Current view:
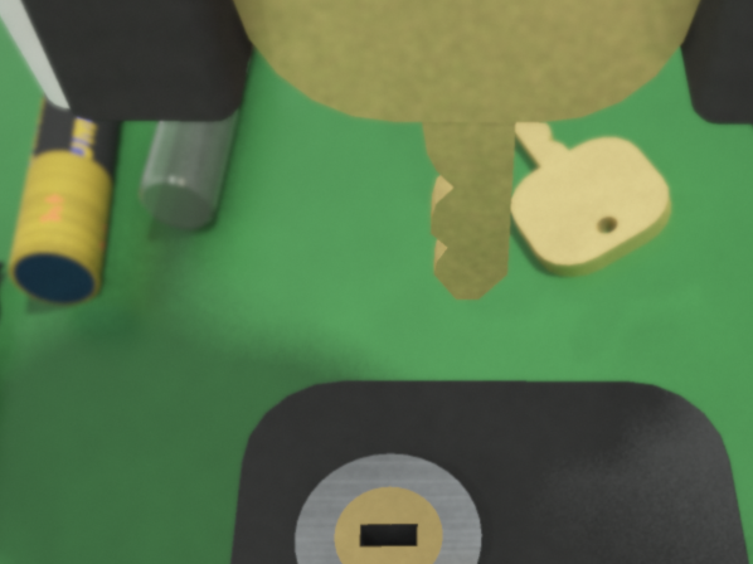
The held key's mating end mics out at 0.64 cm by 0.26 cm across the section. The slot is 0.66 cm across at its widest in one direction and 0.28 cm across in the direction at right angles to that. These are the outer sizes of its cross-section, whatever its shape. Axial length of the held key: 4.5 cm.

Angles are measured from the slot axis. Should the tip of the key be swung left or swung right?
It should be swung left.

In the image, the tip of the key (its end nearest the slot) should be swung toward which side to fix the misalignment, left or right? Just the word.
left

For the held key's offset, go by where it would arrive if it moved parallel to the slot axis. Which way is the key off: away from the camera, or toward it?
away

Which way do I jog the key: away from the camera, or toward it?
toward

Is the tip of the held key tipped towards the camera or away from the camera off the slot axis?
Towards

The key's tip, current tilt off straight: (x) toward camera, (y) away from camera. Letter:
x
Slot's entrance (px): (388, 535)
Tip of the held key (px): (467, 287)
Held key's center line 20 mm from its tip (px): (467, 77)
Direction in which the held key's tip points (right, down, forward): [-0.01, 0.52, 0.86]
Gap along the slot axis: 36.4 mm
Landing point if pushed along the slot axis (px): (456, 483)
